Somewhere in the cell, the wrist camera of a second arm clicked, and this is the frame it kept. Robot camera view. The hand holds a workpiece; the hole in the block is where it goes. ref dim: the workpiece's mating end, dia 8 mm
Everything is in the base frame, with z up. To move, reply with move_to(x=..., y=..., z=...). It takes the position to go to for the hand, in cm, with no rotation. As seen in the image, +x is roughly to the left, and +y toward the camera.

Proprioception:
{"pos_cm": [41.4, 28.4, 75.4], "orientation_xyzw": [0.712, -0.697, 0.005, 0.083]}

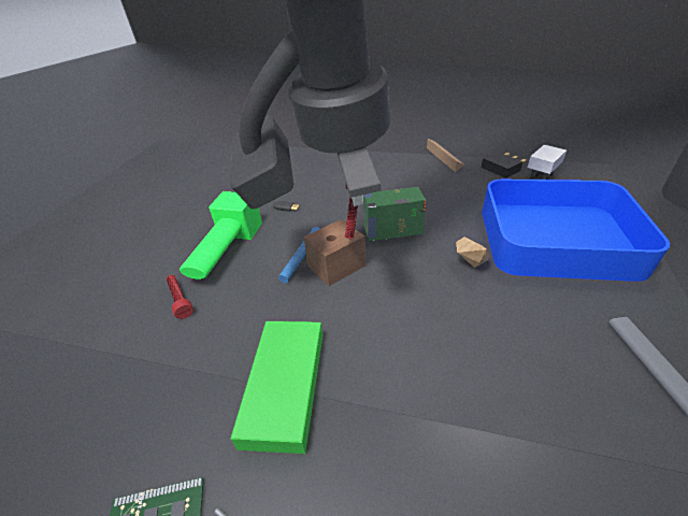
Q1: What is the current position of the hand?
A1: [41.4, 28.4, 75.4]

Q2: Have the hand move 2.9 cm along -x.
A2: move_to(x=38.5, y=28.4, z=75.4)
